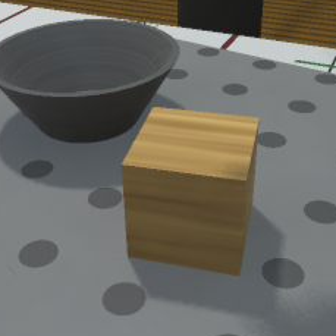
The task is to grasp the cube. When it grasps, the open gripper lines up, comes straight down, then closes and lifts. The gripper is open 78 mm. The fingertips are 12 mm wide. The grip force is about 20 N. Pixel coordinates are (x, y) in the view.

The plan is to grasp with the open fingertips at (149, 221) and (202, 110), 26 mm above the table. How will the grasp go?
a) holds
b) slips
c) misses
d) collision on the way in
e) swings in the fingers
a
